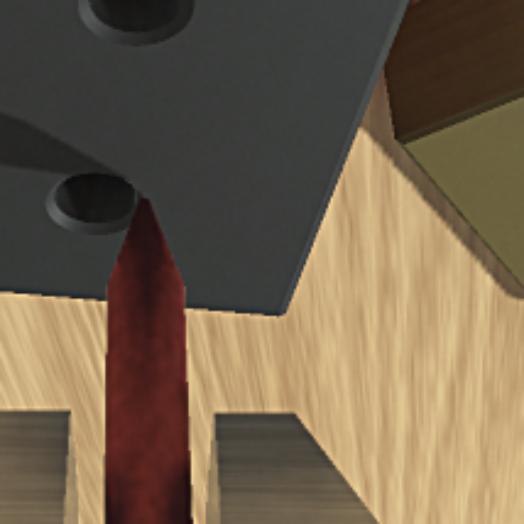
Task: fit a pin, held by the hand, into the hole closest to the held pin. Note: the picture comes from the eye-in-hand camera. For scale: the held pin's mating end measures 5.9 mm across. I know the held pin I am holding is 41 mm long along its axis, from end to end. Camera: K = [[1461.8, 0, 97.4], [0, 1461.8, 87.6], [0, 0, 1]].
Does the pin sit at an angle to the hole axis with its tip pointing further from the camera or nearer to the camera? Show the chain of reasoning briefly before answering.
Tip at (144, 201)
20 mm back along its center line: (147, 413)
If it were straight, that would be at (145, 421)
The difference has a component of 8.2 px nearer to the camera
At about 7.21 px/mm, that's 8.2 / 7.21 = 1.1 mm
Its tail end leans asin(1.1 / 20) = 3° that way, so its tip points further from the camera
Answer: further
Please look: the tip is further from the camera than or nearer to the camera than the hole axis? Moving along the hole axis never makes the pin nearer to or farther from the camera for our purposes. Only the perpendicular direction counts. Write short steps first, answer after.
Tip at (144, 201), hole at (95, 204)
Gap along the axis ≈ 1.6 mm
Pushed straight in, it lands at (144, 186)
Its miss has a component of 19.3 px nearer to the camera
Scale that way ≈ 7.6 px/mm
Offset = 19.3 / 7.6 = 2.5 mm
Answer: nearer
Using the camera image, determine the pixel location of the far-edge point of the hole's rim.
(95, 230)
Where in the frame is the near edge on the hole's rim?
(95, 178)
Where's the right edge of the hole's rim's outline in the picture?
(137, 205)
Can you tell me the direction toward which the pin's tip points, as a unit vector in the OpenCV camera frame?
[0.01, -0.69, 0.72]
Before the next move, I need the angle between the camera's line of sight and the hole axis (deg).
52 degrees
